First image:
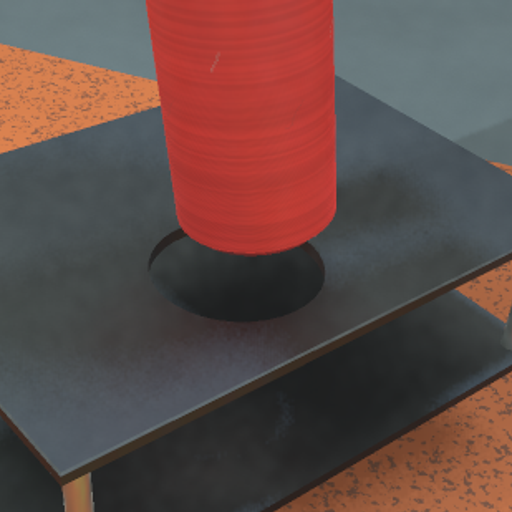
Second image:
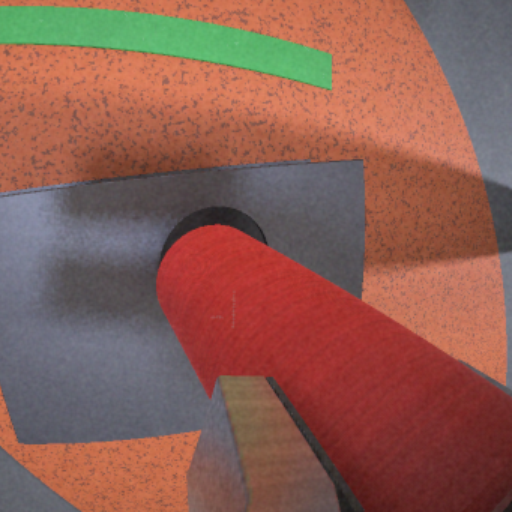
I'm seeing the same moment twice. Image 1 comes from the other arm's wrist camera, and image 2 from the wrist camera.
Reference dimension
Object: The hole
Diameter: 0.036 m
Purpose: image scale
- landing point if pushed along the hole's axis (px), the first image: (254, 257)
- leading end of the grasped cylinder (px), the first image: (257, 215)
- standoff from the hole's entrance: 1.01 cm
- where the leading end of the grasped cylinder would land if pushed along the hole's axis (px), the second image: (201, 268)

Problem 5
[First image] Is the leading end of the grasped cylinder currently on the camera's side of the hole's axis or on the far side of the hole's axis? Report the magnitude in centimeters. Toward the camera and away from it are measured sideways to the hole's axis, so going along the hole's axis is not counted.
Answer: far side, 0.38 cm
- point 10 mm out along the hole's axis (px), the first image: (239, 224)

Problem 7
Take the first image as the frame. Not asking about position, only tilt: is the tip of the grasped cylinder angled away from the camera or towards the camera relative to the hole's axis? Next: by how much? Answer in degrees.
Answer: away, 1 deg
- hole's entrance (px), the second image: (216, 264)
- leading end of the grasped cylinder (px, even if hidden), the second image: (208, 277)
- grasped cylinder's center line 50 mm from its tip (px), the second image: (305, 378)

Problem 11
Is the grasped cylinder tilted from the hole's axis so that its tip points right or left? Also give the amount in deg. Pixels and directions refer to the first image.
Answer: right, 7 deg

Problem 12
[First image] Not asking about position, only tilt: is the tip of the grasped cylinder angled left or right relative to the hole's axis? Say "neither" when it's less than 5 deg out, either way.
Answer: right
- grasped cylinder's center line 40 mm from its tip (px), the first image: (241, 17)
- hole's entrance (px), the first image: (237, 266)
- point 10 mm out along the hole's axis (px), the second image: (225, 273)

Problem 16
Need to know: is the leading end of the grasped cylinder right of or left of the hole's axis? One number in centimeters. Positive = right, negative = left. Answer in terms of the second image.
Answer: -0.49

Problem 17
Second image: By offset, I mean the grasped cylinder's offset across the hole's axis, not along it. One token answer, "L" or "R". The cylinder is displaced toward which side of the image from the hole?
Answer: L
